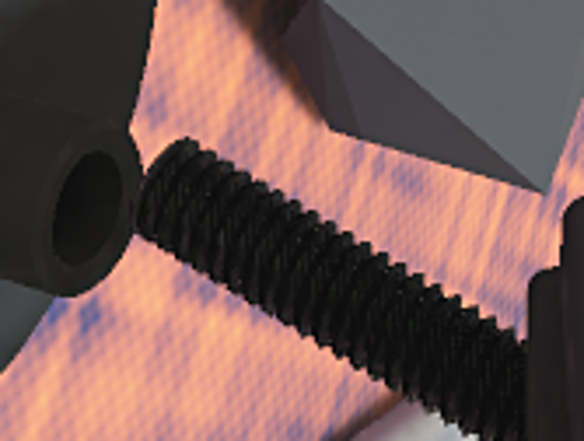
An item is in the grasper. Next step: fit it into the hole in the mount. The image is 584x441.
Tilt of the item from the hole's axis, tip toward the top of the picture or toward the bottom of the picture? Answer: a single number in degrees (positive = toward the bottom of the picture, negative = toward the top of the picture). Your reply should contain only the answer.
-14
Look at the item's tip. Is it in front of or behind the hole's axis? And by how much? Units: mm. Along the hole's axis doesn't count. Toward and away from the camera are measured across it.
in front, 1.6 mm
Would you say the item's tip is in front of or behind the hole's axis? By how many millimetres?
in front, 1.6 mm
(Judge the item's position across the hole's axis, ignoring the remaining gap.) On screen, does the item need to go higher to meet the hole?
No
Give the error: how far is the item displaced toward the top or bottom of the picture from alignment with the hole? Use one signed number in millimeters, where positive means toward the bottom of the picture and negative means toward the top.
-2.3 mm
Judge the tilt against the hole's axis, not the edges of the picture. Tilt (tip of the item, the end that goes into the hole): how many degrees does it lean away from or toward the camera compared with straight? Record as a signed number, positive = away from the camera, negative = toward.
-10°
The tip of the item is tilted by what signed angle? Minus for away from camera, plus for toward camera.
+10°
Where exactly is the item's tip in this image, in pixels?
(160,184)
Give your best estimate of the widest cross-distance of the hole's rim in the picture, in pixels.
119 px
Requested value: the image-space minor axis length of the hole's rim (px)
64 px
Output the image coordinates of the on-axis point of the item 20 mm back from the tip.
(482,377)
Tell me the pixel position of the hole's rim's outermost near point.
(62,202)
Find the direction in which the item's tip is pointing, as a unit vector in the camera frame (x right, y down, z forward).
[-0.84, -0.45, 0.29]
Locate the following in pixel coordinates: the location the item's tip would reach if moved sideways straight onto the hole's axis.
(162,230)
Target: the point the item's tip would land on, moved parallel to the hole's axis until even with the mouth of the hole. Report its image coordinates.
(91,165)
